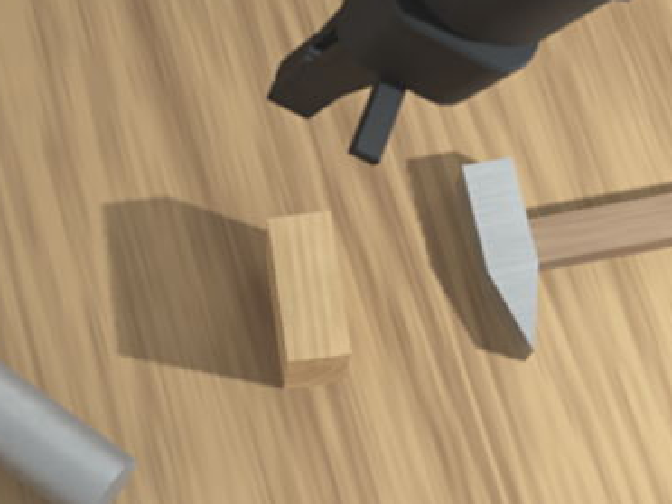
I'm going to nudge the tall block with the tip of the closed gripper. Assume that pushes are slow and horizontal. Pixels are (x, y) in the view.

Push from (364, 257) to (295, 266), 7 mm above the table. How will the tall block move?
It slides, and turns counterclockwise by about 35° (seen from above).
